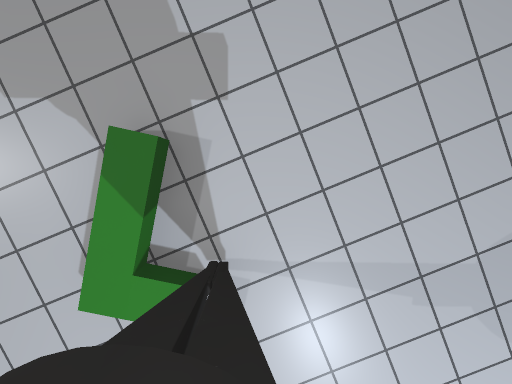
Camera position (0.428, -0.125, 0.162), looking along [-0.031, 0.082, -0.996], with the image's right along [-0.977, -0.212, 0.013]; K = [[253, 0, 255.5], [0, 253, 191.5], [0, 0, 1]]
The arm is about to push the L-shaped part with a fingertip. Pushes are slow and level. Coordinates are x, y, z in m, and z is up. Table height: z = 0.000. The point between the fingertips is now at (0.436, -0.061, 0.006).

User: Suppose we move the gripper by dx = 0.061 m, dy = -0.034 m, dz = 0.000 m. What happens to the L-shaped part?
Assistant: It slides, and turns counterclockwise by about 20° (seen from above).

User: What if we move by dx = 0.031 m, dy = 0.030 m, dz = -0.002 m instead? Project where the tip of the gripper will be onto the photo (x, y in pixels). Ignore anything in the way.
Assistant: (163, 300)
